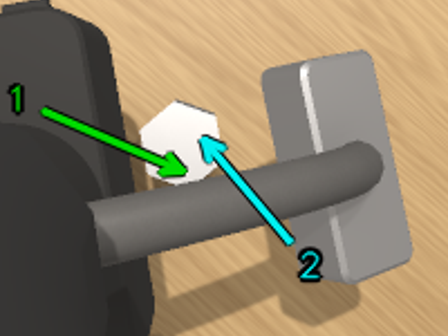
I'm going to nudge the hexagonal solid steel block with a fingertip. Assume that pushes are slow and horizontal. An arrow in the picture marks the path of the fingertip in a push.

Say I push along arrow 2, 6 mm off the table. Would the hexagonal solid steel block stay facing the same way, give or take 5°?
No
